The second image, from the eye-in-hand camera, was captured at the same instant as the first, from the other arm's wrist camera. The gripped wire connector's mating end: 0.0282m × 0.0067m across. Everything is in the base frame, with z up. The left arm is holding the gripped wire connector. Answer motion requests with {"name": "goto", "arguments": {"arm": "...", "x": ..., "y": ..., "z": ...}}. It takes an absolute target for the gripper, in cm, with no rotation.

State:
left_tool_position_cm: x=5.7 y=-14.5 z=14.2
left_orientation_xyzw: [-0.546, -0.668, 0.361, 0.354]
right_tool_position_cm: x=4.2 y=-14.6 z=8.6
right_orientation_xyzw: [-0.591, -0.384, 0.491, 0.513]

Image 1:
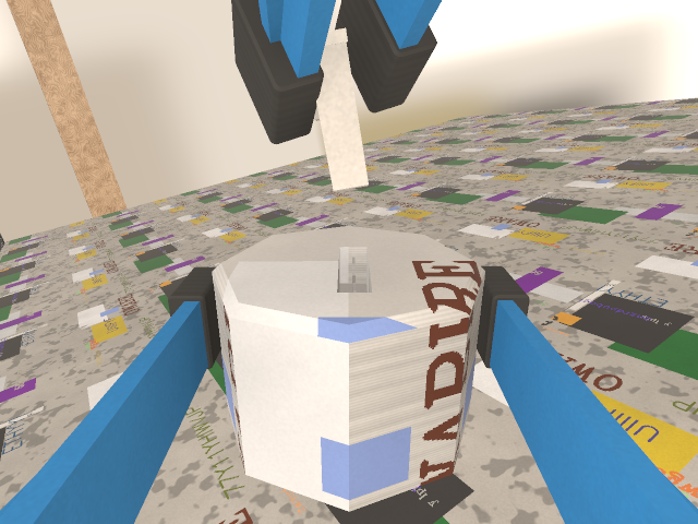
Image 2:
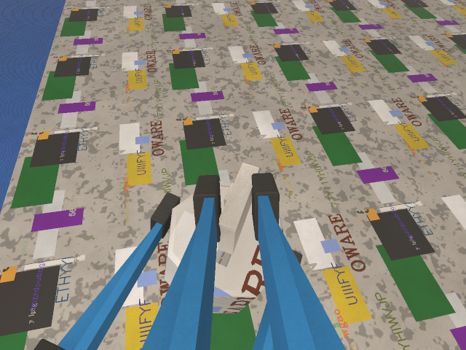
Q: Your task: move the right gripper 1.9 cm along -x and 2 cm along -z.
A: {"name": "goto", "arguments": {"arm": "right", "x": 2.3, "y": -14.6, "z": 6.6}}
